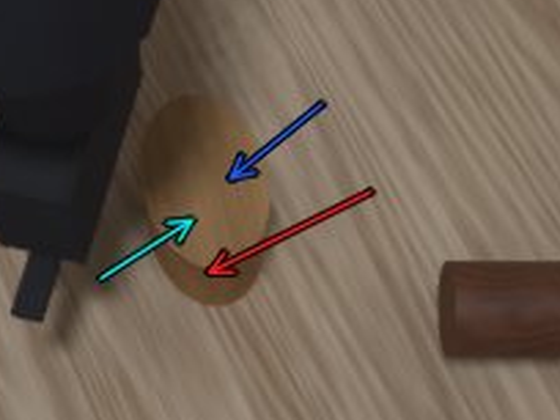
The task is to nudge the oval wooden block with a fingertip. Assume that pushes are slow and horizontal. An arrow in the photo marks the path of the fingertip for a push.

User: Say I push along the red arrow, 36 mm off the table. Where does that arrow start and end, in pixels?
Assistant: From (371, 191) to (209, 272)

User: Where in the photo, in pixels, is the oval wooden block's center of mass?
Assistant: (204, 202)

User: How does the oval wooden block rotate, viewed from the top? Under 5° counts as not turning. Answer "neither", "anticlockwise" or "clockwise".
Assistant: clockwise
